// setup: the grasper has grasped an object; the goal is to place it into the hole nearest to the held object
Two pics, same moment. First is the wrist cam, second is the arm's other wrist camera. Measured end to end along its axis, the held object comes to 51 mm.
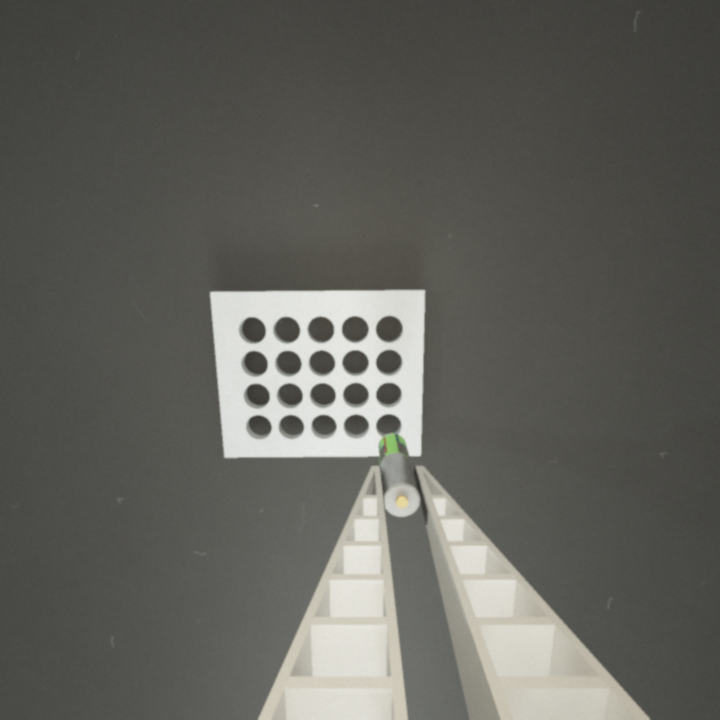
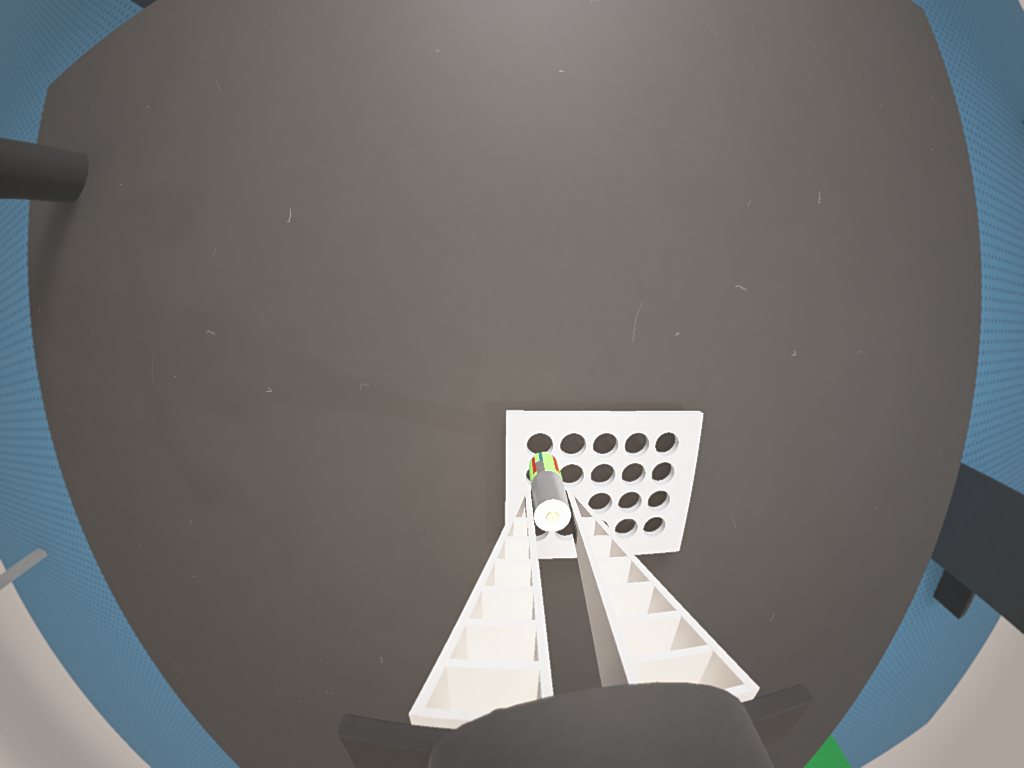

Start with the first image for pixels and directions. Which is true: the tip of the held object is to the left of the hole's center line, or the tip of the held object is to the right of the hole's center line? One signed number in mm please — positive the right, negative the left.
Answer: 0
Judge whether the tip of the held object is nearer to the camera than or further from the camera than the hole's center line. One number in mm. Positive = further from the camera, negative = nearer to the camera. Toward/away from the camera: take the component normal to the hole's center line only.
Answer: 0
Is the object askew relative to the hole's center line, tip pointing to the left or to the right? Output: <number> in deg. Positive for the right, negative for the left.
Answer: 0
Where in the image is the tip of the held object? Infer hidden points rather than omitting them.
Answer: [392, 446]
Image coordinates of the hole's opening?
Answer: [388, 426]
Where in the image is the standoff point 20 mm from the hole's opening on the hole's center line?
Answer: [391, 440]
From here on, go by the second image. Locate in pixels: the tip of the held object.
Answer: [543, 465]
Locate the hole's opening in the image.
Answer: [539, 445]
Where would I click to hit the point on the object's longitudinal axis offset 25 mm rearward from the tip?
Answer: [547, 487]
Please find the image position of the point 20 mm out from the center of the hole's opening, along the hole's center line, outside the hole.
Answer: [542, 459]
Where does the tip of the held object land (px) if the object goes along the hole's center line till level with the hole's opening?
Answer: [539, 445]
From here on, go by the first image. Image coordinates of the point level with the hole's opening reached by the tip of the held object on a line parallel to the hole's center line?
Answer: [388, 426]
